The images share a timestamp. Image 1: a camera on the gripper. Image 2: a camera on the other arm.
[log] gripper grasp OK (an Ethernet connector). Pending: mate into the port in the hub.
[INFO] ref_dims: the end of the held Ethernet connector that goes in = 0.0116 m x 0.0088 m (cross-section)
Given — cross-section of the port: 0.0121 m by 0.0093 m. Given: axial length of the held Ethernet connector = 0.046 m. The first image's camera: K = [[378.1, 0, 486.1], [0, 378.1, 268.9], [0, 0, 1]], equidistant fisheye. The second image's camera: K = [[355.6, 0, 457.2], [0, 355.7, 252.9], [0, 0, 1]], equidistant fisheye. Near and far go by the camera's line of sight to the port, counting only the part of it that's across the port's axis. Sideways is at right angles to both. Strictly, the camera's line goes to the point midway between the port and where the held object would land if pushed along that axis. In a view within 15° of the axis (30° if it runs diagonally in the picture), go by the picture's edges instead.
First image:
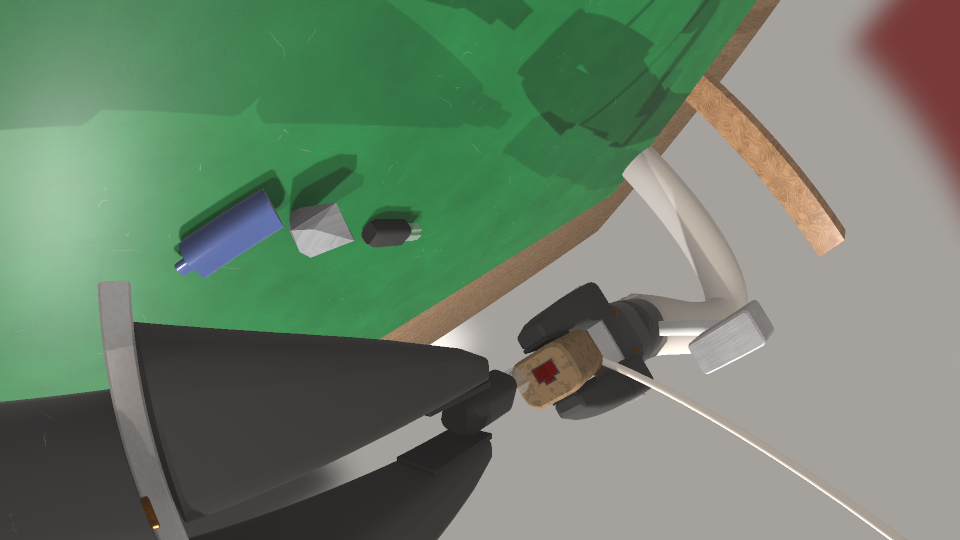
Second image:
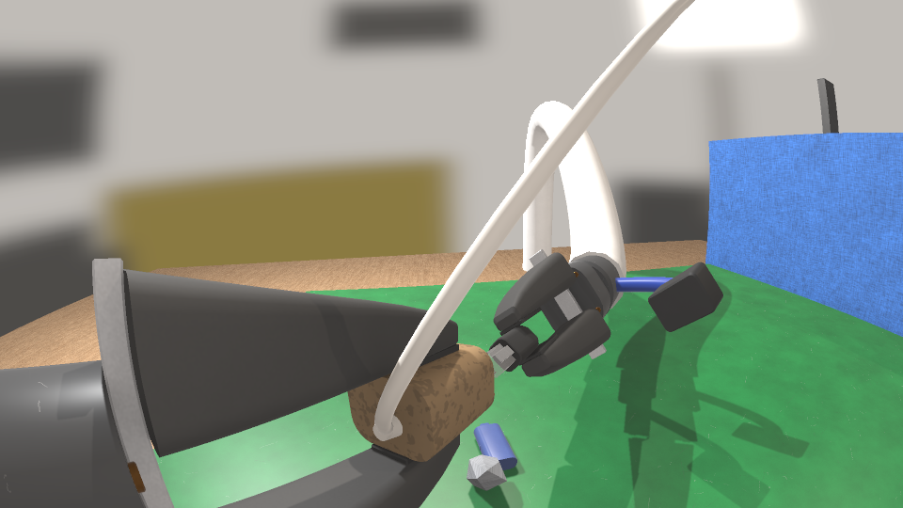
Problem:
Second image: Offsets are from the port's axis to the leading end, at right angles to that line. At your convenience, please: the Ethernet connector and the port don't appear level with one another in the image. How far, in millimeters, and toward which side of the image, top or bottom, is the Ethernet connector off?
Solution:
Toward the bottom, 2 mm

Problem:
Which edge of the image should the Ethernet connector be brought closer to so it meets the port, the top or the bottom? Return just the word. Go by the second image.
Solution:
top
